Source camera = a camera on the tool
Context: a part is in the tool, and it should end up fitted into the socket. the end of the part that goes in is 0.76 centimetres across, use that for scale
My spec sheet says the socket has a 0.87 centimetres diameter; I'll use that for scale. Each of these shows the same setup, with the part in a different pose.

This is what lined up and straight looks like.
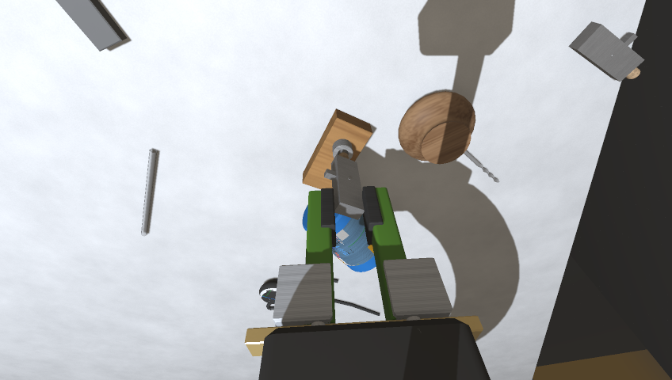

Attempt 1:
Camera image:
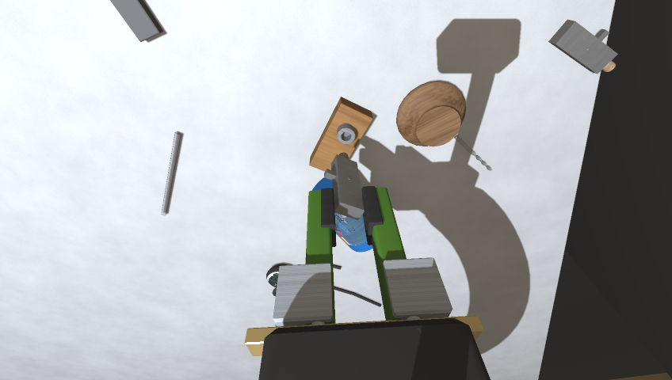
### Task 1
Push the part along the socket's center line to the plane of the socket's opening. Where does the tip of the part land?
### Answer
(341, 135)
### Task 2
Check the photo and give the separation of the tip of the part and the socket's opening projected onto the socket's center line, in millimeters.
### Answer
34 mm

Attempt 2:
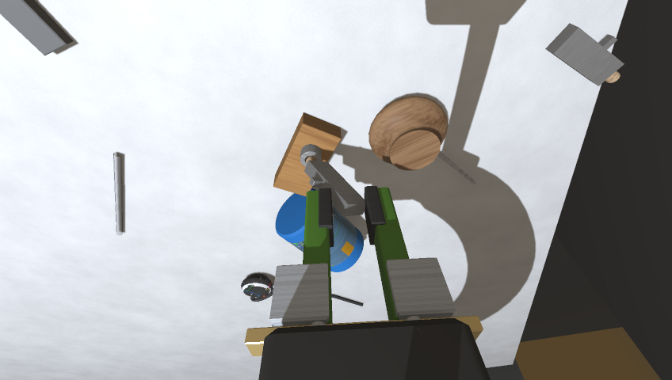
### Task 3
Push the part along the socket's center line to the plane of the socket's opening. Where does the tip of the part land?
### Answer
(310, 158)
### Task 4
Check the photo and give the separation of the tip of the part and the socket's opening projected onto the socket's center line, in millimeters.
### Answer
2 mm

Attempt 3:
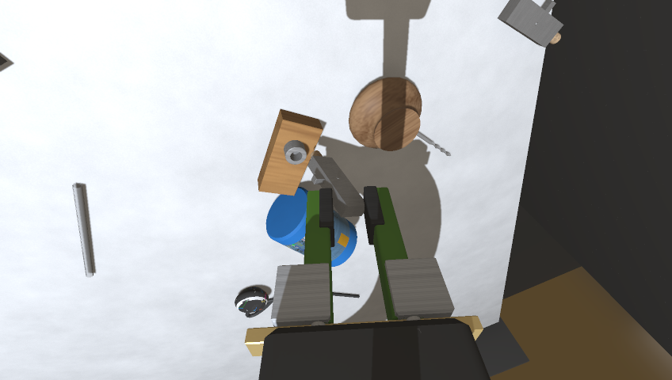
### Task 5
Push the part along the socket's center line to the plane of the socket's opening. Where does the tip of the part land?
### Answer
(314, 152)
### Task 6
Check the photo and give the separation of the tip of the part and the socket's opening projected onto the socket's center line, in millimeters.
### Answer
2 mm

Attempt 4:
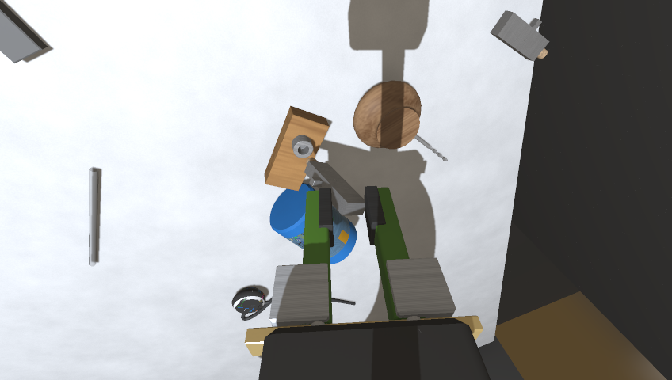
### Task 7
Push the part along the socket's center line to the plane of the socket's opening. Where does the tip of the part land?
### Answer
(306, 150)
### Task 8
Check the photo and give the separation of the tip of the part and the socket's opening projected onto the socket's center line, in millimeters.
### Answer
15 mm

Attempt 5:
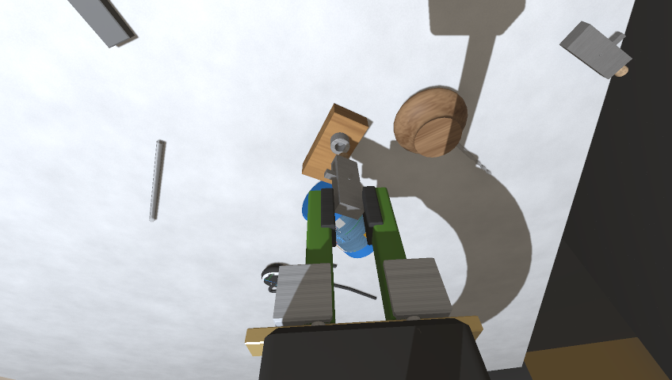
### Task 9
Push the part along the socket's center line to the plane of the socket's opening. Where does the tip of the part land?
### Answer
(342, 144)
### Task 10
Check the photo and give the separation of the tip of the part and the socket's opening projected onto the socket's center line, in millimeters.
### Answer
16 mm
